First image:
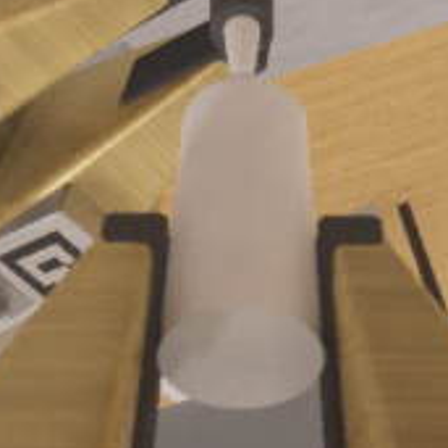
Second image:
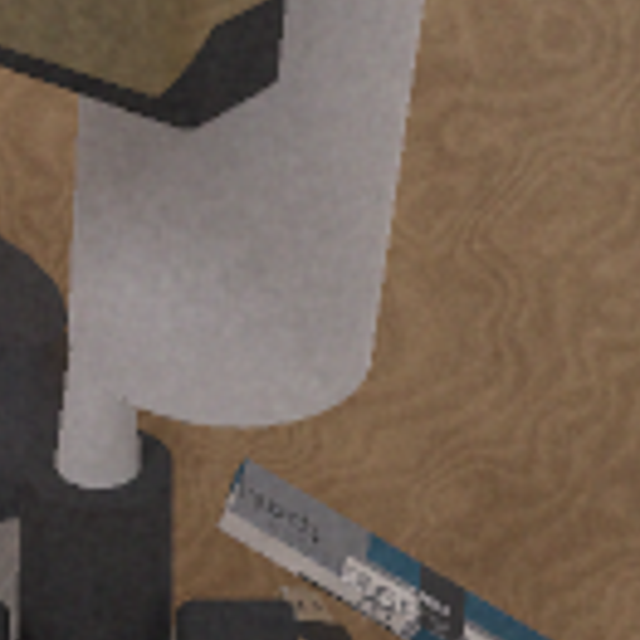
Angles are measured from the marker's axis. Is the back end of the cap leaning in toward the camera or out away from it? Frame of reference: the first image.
away
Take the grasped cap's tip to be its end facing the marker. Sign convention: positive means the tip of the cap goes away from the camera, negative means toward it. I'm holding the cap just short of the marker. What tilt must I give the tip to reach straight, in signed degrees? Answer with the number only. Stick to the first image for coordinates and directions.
2.8
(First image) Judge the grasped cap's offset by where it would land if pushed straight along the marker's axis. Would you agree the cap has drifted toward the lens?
No
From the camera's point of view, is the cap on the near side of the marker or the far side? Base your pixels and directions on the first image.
The far side.
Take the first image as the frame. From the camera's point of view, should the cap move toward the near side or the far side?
Toward the near side.
